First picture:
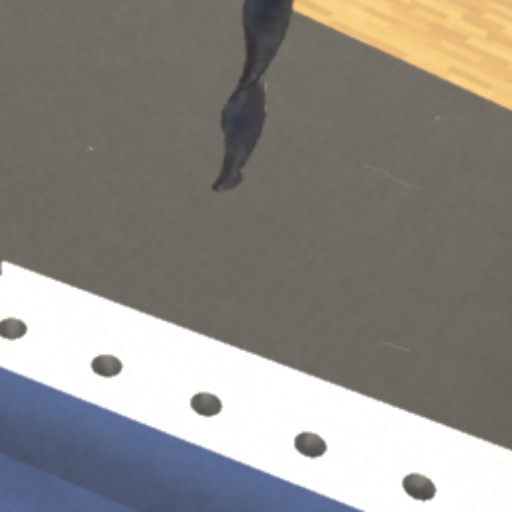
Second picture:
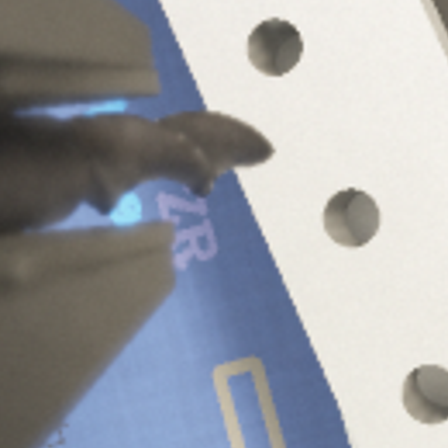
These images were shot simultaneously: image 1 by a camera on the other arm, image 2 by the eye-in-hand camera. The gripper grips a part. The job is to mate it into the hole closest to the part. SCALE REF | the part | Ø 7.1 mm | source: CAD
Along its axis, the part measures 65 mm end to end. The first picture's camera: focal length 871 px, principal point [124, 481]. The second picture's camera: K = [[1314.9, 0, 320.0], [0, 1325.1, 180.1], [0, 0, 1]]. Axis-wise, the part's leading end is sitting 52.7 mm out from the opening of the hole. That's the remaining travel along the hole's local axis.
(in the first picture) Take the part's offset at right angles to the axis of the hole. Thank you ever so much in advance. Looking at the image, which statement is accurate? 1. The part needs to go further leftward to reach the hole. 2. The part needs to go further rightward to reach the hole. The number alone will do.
2
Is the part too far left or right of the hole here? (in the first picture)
left
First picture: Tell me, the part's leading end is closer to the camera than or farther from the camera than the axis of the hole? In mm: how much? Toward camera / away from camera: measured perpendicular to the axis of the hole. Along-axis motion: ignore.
3 mm farther
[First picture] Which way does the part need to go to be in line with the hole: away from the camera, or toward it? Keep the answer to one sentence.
It needs to go toward the camera.
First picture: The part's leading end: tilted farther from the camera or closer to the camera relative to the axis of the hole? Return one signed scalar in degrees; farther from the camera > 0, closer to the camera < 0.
6
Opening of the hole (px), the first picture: [206, 404]
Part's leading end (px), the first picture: [228, 182]
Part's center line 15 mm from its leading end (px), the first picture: [245, 106]
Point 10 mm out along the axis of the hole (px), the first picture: [213, 372]
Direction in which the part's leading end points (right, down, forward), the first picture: [-0.08, 0.50, 0.86]
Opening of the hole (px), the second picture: [351, 218]
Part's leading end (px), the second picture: [236, 150]
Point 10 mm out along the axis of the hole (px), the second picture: [336, 218]
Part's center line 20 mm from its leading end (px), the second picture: [145, 159]
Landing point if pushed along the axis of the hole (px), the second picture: [347, 169]
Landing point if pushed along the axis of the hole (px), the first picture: [185, 388]
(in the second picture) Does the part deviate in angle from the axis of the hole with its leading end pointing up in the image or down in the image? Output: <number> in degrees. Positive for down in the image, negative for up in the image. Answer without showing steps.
-4
